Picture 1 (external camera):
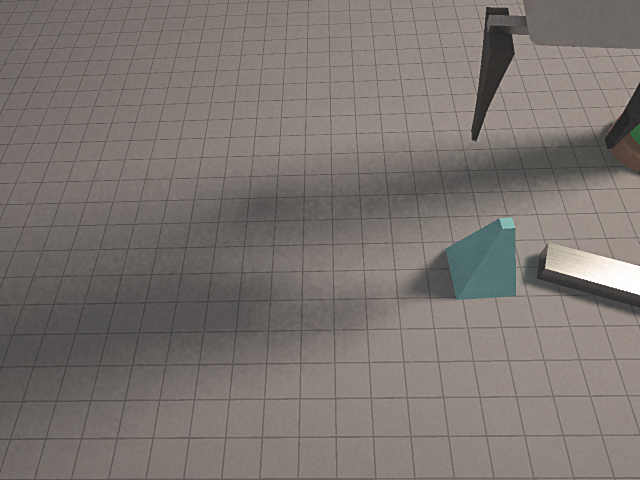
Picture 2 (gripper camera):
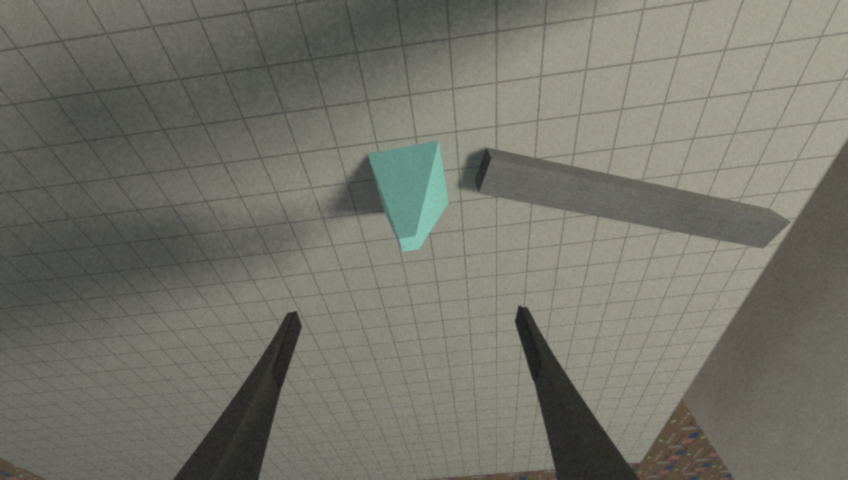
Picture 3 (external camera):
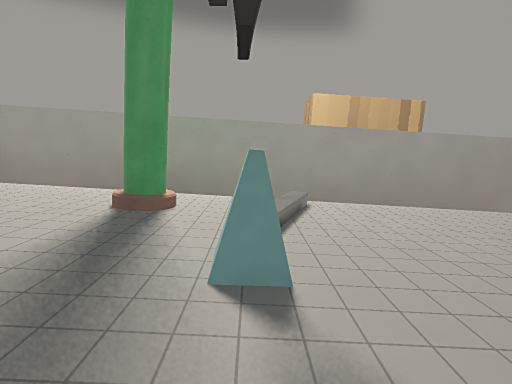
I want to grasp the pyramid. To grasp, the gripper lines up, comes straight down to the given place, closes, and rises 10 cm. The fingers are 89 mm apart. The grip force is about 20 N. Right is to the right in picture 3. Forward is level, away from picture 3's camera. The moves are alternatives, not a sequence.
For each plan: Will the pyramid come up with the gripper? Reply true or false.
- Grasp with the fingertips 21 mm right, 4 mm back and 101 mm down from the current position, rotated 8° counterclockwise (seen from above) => true
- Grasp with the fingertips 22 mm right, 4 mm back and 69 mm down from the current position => false
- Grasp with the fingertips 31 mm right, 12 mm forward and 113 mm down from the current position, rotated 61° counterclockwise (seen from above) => false
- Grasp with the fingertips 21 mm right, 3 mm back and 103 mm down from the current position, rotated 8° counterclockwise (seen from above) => true
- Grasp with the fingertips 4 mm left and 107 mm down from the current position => false
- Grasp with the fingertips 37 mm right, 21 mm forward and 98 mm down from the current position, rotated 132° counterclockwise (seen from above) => false
